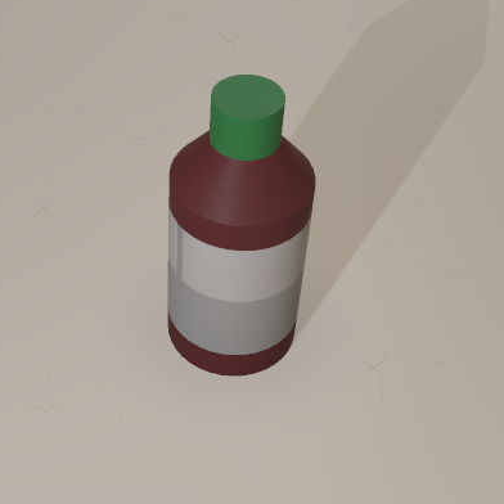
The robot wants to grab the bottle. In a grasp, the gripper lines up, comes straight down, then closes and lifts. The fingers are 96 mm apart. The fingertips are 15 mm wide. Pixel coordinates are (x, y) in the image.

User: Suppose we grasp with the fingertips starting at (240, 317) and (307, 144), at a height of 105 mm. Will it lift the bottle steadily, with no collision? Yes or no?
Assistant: No
